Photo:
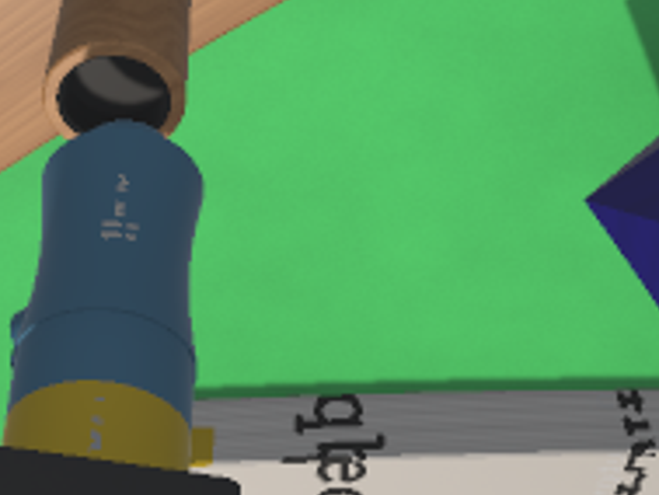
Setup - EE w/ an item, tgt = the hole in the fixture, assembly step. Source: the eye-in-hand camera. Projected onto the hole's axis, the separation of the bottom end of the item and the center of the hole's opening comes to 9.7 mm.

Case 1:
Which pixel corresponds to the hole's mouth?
(113, 101)
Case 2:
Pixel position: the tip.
(126, 155)
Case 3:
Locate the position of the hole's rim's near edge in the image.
(118, 59)
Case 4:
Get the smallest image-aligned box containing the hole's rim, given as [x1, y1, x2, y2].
[61, 59, 166, 142]
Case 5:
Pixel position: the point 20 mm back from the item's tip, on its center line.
(113, 274)
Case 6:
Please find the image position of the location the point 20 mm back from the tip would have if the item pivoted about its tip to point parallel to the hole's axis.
(115, 269)
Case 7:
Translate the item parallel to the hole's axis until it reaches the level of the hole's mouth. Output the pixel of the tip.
(131, 109)
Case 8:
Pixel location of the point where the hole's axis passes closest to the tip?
(107, 148)
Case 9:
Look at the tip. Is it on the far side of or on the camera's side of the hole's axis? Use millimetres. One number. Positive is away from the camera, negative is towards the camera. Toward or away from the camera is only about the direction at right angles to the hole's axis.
+0.9
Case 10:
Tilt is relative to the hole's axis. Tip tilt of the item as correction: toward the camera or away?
As correction, the tip should be tilted 2° away from the camera.
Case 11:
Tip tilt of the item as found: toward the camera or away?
As found, the tip is tilted 2° toward the camera.
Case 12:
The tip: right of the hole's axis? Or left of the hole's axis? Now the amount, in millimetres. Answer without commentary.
2.3 mm right
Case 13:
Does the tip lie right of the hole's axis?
Yes
